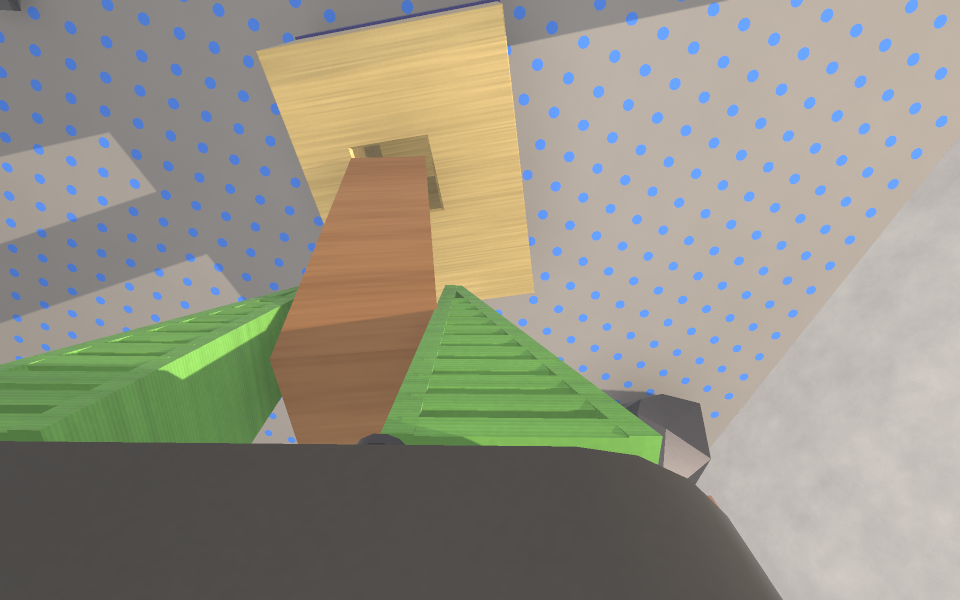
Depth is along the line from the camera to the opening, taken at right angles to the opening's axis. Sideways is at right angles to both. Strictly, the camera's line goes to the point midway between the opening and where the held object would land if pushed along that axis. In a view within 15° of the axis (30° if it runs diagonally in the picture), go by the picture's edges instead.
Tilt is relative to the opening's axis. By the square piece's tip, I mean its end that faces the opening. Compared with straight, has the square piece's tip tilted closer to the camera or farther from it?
Farther from the camera.

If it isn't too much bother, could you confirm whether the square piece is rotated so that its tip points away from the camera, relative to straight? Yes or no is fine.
Yes

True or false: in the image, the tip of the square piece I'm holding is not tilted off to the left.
False

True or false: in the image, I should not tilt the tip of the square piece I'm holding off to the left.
True

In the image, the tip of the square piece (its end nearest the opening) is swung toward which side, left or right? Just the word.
left

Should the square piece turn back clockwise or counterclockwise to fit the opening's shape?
counterclockwise

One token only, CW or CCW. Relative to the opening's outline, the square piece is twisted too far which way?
CW

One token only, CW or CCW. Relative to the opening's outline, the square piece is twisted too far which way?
CW

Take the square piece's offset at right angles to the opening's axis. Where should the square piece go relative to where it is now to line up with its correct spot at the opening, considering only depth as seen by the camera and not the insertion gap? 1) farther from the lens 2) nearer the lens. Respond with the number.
2

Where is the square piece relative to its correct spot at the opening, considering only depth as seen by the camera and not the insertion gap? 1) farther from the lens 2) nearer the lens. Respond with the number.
1

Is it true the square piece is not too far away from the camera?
No
